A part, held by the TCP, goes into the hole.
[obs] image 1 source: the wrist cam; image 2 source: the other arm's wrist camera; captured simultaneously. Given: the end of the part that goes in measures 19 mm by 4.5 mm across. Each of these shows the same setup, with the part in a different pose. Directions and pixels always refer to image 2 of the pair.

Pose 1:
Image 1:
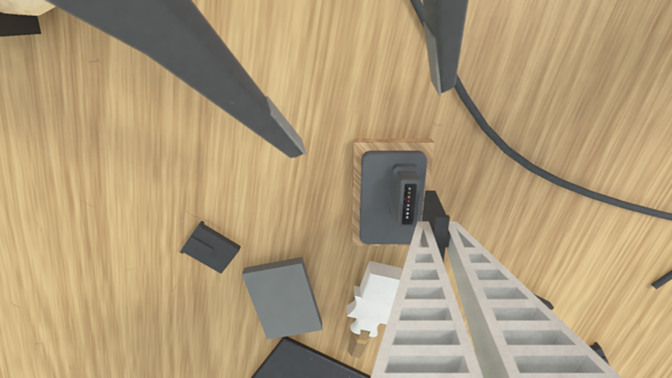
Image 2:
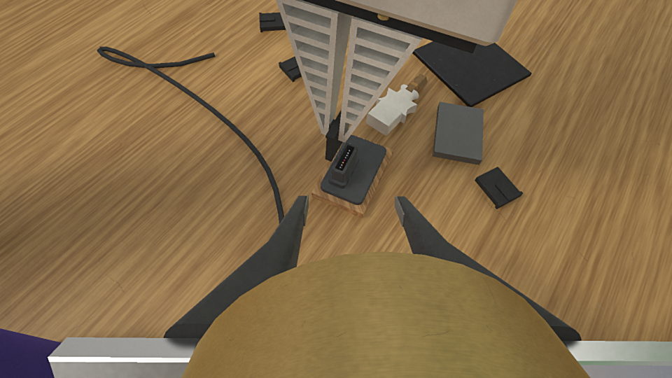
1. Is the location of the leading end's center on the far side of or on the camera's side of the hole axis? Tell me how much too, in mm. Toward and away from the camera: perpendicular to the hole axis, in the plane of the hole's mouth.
far side, 4.5 mm
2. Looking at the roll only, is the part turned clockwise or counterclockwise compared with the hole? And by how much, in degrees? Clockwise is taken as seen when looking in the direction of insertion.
0.0 degrees
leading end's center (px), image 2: (334, 149)

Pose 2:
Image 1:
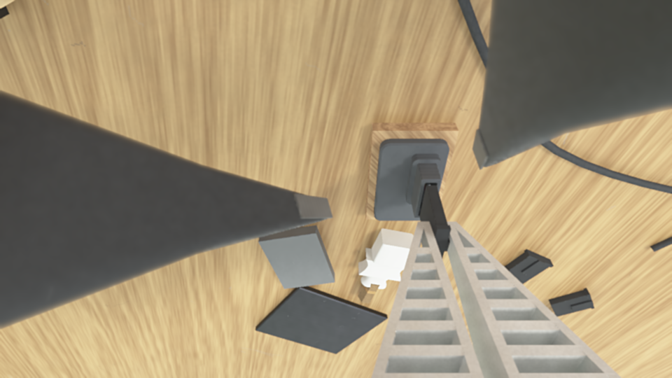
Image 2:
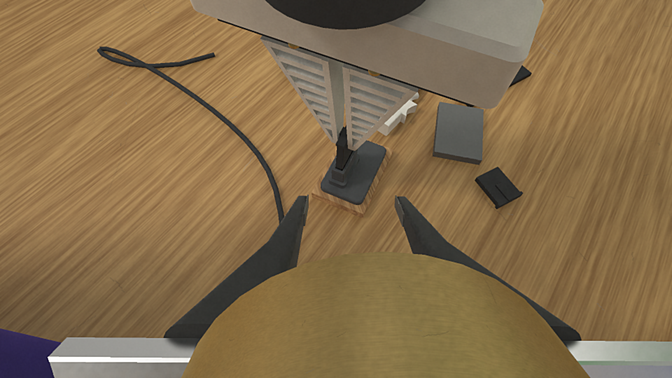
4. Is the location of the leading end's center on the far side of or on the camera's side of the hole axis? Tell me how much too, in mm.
0.0 mm
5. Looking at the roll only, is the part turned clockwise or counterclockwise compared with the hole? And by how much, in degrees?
0.0 degrees
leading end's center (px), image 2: (345, 156)

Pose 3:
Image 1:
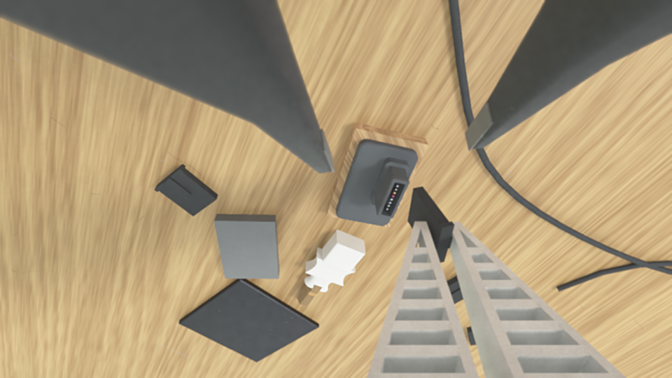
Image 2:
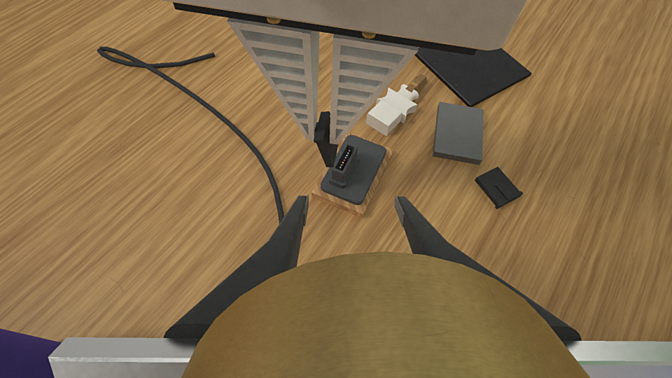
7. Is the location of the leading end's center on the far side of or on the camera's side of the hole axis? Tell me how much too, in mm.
camera's side, 7.8 mm
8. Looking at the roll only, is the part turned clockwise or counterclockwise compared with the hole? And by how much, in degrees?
counterclockwise, 15.0 degrees
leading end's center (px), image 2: (332, 154)
